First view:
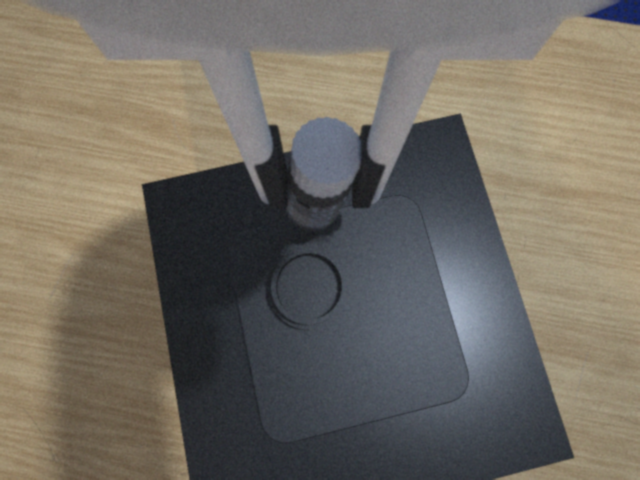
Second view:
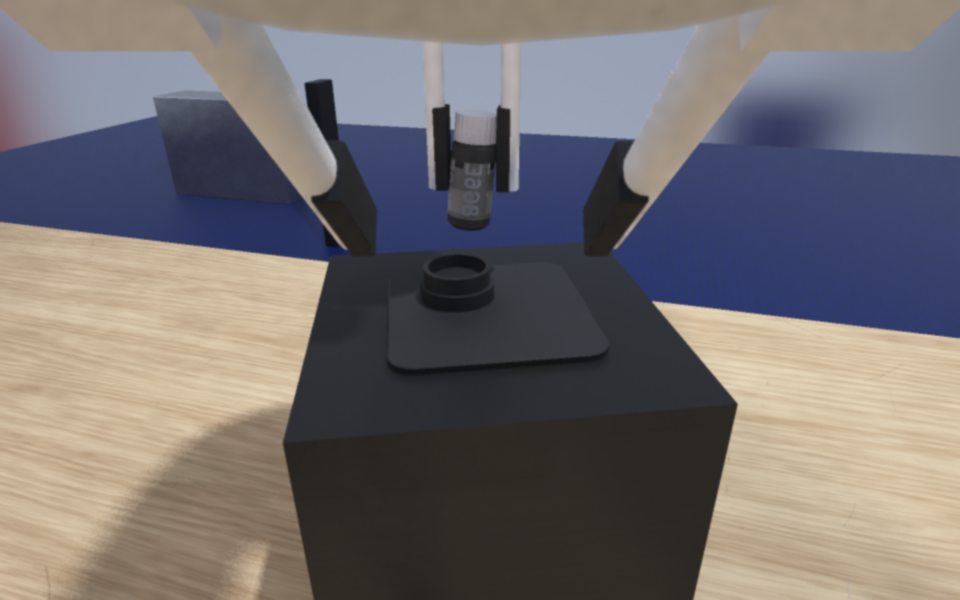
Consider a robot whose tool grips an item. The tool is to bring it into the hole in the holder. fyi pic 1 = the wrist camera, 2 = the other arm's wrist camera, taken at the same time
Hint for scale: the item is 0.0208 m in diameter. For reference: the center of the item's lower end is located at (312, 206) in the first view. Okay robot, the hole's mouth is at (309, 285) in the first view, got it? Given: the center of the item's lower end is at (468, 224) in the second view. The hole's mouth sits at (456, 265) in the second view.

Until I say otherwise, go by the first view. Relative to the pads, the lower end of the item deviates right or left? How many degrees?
left, 5.4°

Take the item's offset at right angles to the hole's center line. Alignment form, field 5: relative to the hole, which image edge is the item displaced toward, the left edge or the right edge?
Right edge

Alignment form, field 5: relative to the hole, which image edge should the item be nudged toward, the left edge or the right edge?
Left edge

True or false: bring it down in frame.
True

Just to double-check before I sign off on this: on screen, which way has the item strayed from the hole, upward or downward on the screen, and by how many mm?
Upward, 30.0 mm

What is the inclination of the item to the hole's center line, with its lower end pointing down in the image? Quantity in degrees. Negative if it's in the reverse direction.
+0.9
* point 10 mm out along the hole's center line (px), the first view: (308, 283)
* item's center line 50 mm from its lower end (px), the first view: (326, 154)
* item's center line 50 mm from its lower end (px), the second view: (476, 120)
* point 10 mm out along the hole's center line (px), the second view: (456, 245)
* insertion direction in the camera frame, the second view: [0.01, 0.89, 0.45]
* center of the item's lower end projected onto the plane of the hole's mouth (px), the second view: (468, 241)
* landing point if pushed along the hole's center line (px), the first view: (312, 212)
